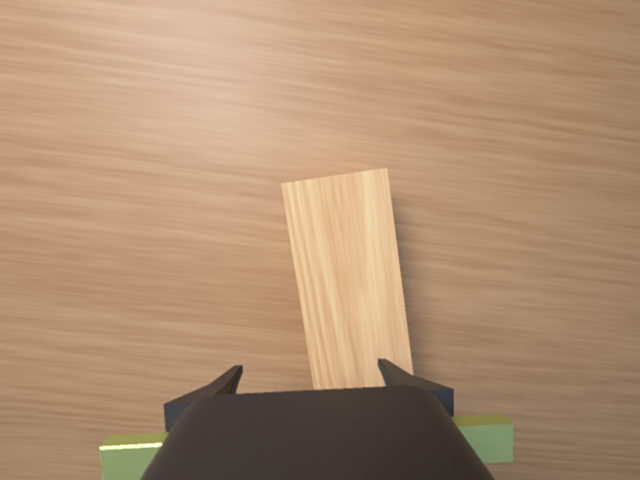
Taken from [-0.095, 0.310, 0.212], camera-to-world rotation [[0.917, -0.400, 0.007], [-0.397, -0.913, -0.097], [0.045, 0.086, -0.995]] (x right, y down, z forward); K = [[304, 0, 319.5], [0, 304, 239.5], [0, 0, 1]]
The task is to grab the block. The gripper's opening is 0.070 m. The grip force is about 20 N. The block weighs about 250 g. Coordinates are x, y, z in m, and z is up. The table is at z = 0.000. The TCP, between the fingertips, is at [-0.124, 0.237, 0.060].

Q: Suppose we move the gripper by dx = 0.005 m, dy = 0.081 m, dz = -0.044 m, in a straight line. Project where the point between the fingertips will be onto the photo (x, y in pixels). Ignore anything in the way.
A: [266, 217]

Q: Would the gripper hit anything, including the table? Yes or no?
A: Yes

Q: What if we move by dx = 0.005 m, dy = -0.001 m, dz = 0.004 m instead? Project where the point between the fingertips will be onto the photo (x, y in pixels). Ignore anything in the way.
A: [320, 366]

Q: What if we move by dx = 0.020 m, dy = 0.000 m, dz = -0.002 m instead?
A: [346, 347]

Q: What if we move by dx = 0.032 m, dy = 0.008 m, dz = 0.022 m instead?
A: [369, 344]

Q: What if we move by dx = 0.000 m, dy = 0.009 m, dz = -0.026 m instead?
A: [304, 330]

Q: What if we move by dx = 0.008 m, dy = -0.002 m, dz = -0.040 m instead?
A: [322, 332]

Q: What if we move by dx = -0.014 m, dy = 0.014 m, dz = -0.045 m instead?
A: [281, 321]
